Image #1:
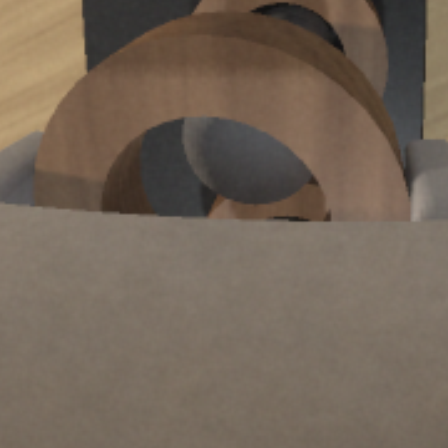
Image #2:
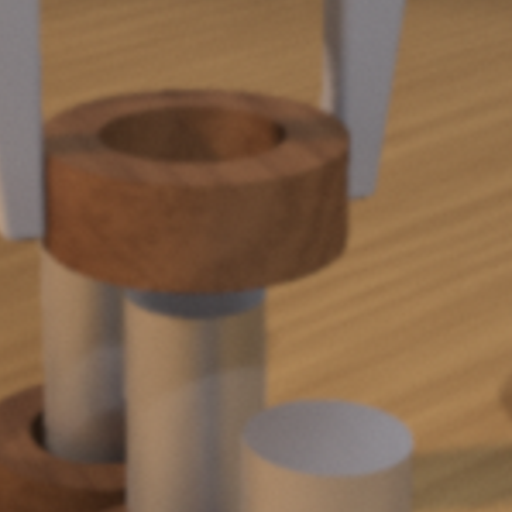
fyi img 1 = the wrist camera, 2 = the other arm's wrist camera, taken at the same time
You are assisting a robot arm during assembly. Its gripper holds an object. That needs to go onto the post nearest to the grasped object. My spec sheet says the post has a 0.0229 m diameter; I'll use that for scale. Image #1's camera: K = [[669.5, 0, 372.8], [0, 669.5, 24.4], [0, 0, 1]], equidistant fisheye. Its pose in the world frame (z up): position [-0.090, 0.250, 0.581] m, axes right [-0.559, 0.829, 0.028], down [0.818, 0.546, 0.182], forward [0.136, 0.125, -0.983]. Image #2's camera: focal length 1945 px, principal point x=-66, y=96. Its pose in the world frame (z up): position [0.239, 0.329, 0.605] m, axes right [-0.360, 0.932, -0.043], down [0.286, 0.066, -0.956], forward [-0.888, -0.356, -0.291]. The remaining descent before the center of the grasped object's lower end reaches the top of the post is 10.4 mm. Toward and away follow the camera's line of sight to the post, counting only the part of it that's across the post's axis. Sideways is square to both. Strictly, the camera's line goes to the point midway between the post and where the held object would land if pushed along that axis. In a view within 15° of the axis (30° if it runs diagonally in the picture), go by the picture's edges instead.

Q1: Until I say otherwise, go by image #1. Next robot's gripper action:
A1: It's lined up and straight, so guide it straight on.
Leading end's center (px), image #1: x=235, y=175
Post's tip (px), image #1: x=251, y=140
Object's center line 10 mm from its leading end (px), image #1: x=223, y=204
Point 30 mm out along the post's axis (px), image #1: x=215, y=227
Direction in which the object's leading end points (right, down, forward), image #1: [-0.03, -0.18, 0.98]
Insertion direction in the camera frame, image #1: [-0.03, -0.18, 0.98]
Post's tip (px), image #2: x=195, y=291
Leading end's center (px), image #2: x=192, y=235
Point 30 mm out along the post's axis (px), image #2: x=194, y=116
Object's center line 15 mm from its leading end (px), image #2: x=192, y=147
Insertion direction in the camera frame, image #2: [0.04, 0.96, 0.29]
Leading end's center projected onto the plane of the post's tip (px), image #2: x=192, y=295
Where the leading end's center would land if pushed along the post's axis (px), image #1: x=246, y=149
